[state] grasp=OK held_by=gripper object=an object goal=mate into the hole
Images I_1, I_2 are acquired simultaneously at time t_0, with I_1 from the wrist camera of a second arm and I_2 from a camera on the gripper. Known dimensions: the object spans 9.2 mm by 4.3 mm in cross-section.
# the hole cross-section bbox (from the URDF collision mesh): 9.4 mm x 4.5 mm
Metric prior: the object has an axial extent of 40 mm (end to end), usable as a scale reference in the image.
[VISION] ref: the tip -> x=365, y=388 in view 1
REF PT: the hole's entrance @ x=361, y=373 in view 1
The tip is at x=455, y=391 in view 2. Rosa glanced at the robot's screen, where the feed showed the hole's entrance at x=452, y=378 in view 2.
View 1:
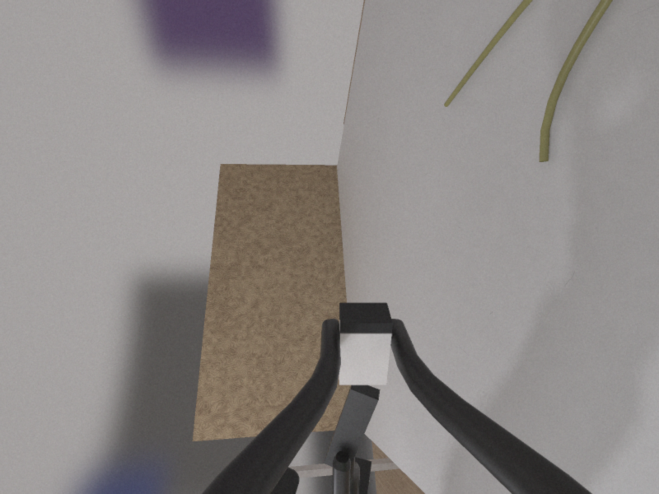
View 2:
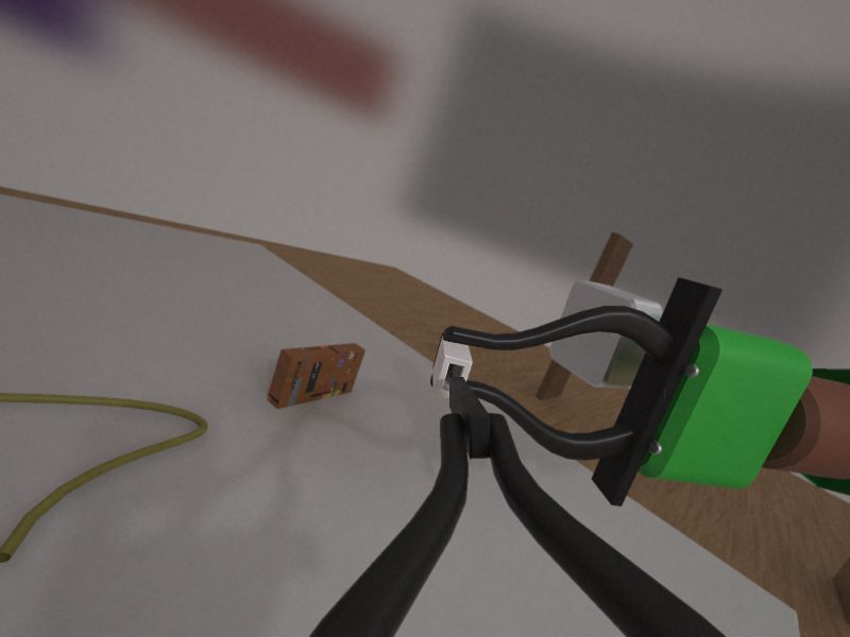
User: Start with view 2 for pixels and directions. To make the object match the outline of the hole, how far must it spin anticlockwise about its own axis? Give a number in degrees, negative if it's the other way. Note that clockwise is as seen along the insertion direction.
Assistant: -15
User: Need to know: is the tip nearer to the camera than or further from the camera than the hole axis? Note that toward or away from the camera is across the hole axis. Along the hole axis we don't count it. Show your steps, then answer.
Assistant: View 2: tip at x=455, y=391, hole at x=452, y=378
View 1: tip at x=365, y=388, hole at x=361, y=373
Let g be the gap along the axis, d the offset away from view 2's camera, and s the offset to the right in view 2
s ≈ 0.6 mm
In view 2 it looks 3.9 mm out along the axis: 0.42 g + 0.91 d = 3.9
In view 1 it looks 4.3 mm out along the axis: 0.68 g + 0.18 d + 0.71 s = 4.3
Solving: g = 5.2 mm, d = 1.9 mm
=> Further
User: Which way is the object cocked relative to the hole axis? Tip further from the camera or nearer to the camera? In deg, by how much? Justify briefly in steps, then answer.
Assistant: Tip at x=455, y=391
30 mm back along its center line: x=472, y=422
If it were straight, that would be at x=463, y=448
The difference has a component of 23.2 px nearer to the camera
At about 3.74 px/mm, that's 23.2 / 3.74 = 6.2 mm
Its tail end leans asin(6.2 / 30) = 12° that way, so its tip points further from the camera
=> Further, 12°
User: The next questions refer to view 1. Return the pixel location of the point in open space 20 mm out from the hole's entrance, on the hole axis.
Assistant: x=358, y=415
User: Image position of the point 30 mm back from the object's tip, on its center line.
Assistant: x=343, y=446
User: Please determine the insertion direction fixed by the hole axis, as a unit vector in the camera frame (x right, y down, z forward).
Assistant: [0.00, -0.91, -0.42]
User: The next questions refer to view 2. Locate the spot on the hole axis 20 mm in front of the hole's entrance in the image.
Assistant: x=456, y=409
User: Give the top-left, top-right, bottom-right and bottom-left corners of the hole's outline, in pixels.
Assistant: x=449, y=364, x=463, y=367, x=455, y=393, x=442, y=390
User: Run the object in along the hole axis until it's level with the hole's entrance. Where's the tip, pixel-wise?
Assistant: x=455, y=384
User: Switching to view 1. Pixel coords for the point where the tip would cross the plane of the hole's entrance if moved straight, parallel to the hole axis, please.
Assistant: x=366, y=376
